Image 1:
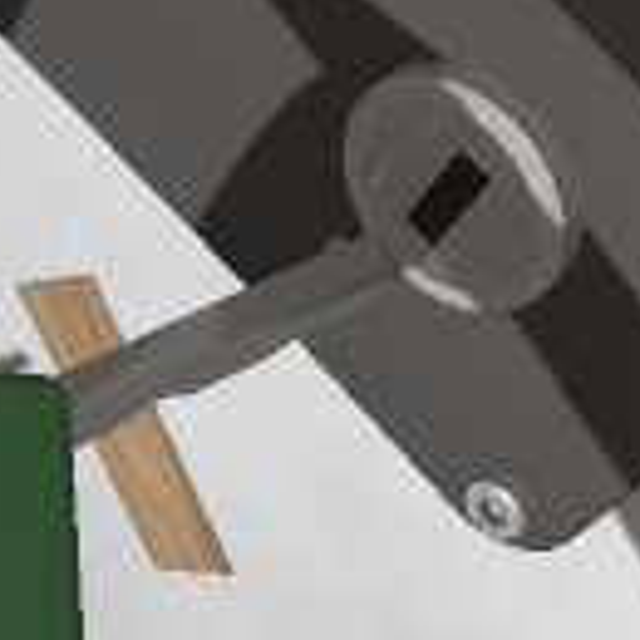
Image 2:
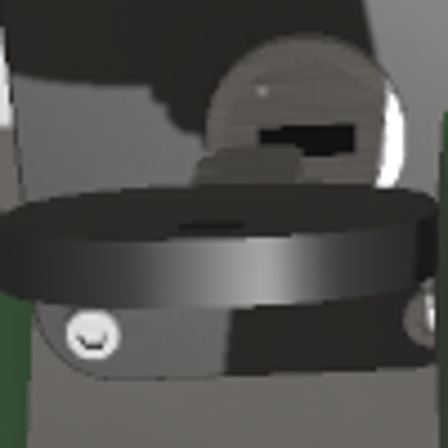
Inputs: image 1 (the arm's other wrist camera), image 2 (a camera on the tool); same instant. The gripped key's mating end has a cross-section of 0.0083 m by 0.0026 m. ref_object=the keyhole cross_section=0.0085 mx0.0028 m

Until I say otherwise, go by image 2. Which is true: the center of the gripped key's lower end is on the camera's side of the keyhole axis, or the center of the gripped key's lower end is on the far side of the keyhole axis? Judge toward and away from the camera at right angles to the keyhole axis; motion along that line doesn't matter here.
Far side
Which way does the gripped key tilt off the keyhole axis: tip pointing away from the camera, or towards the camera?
Away
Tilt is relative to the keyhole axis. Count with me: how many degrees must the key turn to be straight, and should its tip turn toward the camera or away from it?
10.8 degrees, toward the camera.
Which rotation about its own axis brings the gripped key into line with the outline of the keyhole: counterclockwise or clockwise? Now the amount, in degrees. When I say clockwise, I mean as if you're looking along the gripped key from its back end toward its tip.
Counterclockwise, 0.9°
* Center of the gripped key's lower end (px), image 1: (384, 265)
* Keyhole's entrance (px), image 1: (447, 199)
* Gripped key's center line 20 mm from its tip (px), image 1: (157, 372)
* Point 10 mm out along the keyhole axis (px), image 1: (359, 270)
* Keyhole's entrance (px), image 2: (306, 141)
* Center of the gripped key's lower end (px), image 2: (255, 160)
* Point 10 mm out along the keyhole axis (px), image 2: (304, 174)
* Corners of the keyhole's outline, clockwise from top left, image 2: (256, 127), (355, 123), (356, 154), (258, 158)
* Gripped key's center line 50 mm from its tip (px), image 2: (217, 248)
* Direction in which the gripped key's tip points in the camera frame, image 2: [-0.03, -0.16, 0.99]
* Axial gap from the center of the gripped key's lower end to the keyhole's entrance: 0.0044 m
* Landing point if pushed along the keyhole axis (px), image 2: (257, 146)
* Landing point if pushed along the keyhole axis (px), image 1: (420, 235)
